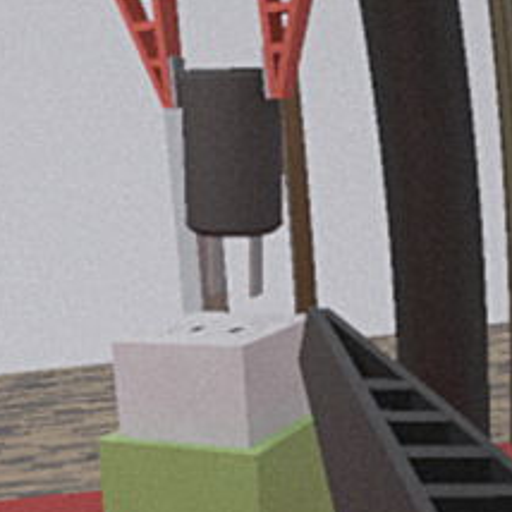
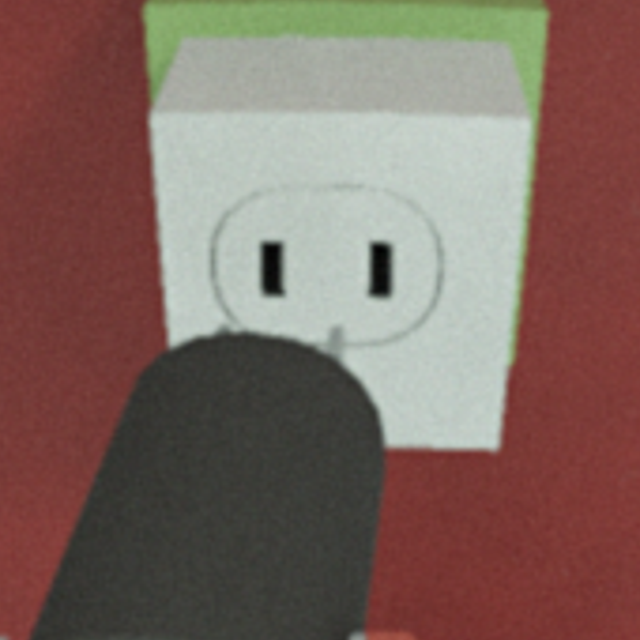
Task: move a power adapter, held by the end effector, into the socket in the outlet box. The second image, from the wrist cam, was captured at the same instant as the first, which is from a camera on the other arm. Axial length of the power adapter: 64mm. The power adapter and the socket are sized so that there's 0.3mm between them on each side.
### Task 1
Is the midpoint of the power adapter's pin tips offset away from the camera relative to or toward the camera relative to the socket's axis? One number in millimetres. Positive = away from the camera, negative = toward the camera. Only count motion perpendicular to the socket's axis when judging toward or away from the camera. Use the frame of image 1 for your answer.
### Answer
2
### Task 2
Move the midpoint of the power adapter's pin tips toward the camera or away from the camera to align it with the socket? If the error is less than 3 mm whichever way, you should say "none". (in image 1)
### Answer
none
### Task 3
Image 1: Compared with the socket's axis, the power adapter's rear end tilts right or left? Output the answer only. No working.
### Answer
right
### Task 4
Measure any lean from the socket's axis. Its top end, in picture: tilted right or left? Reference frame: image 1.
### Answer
right
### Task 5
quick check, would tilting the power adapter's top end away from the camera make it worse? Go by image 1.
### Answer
no
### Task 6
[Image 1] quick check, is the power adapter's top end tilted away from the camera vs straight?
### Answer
no
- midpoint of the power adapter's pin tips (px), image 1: (236, 294)
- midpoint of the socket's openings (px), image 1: (215, 329)
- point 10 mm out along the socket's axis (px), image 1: (213, 294)
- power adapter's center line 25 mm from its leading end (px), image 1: (234, 206)
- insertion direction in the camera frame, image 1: [0.11, 0.97, 0.21]
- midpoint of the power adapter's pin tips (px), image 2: (283, 346)
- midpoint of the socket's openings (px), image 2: (326, 269)
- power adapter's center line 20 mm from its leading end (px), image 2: (254, 448)
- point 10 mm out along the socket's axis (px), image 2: (323, 312)
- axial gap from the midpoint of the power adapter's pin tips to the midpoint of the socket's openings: 9 mm
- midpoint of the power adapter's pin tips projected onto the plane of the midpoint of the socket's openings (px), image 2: (287, 305)
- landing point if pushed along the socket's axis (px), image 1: (238, 326)
